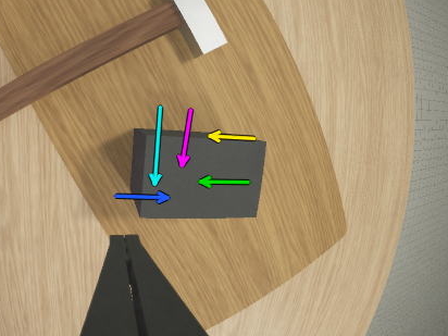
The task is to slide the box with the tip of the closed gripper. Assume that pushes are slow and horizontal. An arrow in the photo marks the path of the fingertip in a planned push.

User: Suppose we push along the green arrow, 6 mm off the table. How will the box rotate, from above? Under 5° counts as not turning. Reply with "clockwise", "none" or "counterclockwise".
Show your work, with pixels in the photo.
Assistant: The push goes from (248, 182) to (200, 181).
In the photo, it goes mostly left.
The center of mass is at (191, 169). Projected to the push's height, it's at (180, 162).
The push's line passes below the center of mass.
Pushing left, below the center of mass, turns it clockwise.
Answer: clockwise
